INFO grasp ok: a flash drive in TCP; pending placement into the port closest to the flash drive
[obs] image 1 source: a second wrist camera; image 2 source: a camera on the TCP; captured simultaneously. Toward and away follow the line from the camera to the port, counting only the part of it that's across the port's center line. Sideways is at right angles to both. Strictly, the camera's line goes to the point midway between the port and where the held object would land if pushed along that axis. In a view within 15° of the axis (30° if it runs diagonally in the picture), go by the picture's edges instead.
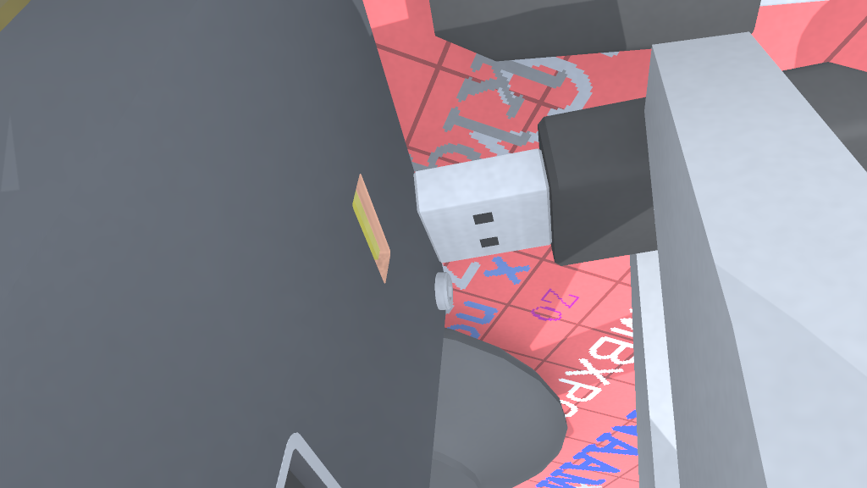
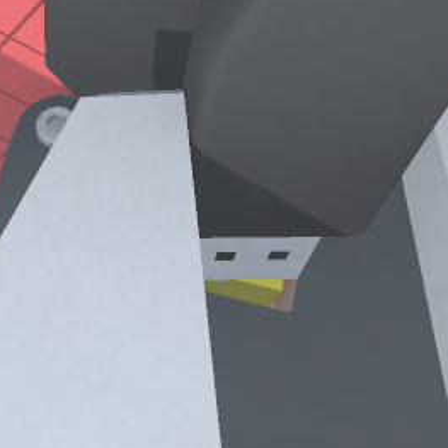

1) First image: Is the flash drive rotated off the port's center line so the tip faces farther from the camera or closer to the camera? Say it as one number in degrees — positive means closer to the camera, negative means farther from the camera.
5
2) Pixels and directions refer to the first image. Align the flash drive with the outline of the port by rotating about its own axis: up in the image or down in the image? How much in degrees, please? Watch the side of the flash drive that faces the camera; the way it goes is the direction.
up, 17°
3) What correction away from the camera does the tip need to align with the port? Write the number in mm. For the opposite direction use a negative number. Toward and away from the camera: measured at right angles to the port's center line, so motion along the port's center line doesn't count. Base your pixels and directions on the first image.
1.1
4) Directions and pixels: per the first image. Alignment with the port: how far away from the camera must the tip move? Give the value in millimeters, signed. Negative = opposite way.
1.1
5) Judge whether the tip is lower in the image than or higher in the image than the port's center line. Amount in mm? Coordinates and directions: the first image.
higher, 0.6 mm
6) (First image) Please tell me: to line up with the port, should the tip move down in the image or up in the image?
down
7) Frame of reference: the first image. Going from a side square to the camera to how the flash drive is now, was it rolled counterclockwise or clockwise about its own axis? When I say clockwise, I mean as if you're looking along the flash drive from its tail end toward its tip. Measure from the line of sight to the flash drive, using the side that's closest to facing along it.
clockwise
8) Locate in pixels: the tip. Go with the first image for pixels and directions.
(427, 220)
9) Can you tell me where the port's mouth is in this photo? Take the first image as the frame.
(373, 230)
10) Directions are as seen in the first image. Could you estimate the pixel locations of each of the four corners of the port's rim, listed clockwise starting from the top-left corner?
(360, 171), (390, 252), (385, 285), (352, 205)
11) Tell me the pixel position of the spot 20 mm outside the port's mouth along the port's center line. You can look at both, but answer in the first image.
(569, 216)
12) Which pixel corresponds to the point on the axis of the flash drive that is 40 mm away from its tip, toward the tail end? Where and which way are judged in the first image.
(848, 145)
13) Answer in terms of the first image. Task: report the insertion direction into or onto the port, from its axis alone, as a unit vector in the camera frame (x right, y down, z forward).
[-0.98, 0.07, 0.21]
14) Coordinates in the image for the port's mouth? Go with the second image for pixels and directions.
(240, 280)
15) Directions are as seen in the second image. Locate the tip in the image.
(238, 262)
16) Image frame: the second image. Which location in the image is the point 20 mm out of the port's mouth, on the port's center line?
(277, 211)
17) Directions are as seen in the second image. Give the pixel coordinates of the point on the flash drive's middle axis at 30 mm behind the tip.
(312, 80)
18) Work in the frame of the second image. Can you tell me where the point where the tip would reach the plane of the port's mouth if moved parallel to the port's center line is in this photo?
(229, 279)
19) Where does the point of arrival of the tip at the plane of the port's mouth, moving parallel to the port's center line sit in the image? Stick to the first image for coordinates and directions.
(369, 225)
